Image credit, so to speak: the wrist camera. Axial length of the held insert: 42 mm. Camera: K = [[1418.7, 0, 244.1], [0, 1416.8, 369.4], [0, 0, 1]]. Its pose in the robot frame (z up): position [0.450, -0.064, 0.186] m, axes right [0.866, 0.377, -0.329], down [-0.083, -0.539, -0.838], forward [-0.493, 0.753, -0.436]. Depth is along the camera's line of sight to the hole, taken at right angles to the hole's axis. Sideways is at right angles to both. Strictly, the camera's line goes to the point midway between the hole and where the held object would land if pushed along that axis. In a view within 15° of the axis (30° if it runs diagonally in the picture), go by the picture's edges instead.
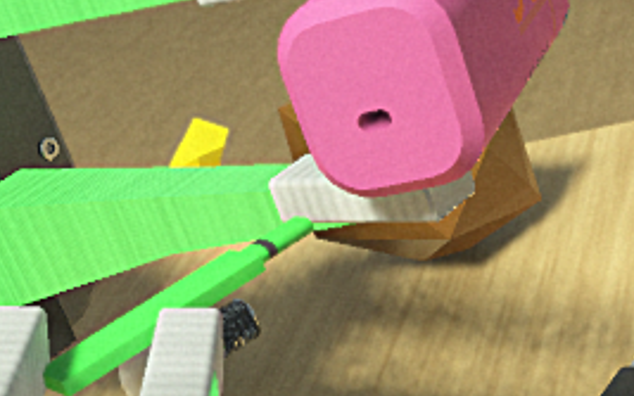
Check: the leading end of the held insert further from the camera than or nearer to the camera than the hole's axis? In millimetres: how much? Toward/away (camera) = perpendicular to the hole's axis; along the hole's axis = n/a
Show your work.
Tip at (304, 223), hole at (374, 120)
Gap along the axis ≈ 11.8 mm
Pushed straight in, it lands at (333, 187)
Its miss has a component of 77.4 px further from the camera
Scale that way ≈ 6.3 px/mm
Offset = 77.4 / 6.3 = 12.3 mm
So: Further, 12.3 mm

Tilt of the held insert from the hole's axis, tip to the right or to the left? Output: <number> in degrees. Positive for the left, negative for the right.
-16

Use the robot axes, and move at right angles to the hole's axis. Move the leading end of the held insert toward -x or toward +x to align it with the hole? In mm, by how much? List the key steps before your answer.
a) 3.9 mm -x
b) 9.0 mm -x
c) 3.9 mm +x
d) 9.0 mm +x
Move to the right ≈ -1.4 mm, along [0.60, -0.02, -0.80]
Move further from the camera ≈ -12.3 mm, along [-0.80, -0.02, -0.60]
x: -1.4 × 0.6 + -12.3 × -0.8 = 9.0 mm
So: d

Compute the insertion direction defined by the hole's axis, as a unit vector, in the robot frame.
[0.00, 1.00, -0.03]

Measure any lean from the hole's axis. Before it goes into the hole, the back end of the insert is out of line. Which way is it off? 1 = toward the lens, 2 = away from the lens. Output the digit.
2

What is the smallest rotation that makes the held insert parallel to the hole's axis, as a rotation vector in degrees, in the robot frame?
[-1, 1, 29]

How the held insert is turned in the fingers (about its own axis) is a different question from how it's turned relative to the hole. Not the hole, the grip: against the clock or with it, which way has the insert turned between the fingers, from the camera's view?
against

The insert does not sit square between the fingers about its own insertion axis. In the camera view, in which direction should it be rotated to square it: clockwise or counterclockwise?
Clockwise

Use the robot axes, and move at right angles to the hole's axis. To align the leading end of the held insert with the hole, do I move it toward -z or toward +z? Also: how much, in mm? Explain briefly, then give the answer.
Move to the right ≈ -1.4 mm, along [0.60, -0.02, -0.80]
Move further from the camera ≈ -12.3 mm, along [-0.80, -0.02, -0.60]
z: -1.4 × -0.8 + -12.3 × -0.6 = 8.5 mm
So: +z, 8.5 mm

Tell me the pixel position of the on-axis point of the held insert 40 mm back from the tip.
(65, 375)

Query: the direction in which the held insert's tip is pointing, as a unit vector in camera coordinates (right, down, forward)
[0.75, -0.51, 0.42]

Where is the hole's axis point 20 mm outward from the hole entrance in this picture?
(324, 182)
